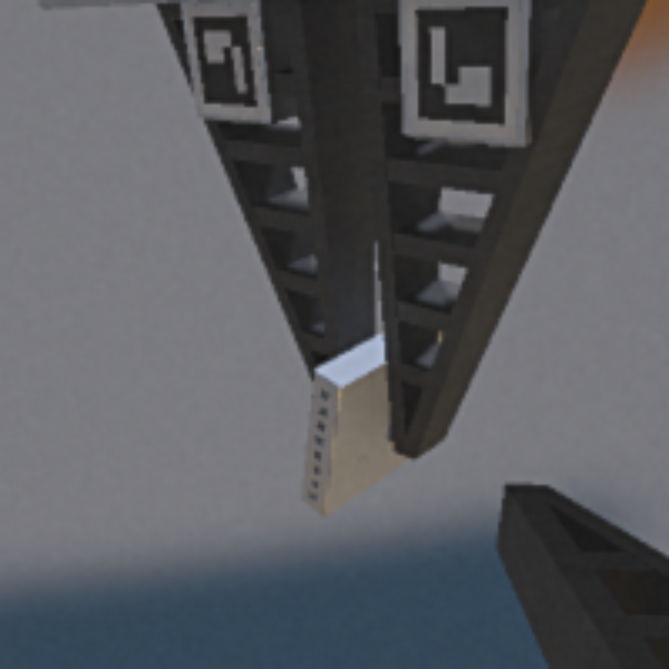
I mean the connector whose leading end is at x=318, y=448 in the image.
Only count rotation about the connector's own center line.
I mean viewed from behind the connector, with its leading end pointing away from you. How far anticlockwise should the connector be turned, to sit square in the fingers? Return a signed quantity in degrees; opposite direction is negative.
-13
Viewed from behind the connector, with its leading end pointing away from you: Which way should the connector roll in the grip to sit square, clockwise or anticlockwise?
Clockwise
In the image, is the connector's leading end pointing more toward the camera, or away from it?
Toward
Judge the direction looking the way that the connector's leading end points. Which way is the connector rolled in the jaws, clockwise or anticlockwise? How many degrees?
13° anticlockwise
